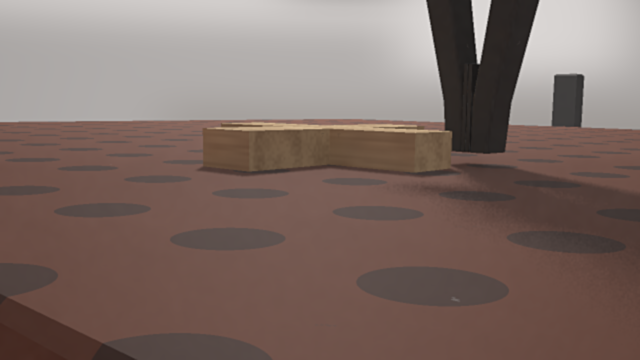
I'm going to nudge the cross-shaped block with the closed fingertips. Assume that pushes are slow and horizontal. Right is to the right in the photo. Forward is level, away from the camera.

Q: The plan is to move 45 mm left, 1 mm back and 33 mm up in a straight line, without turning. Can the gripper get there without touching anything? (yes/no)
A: yes
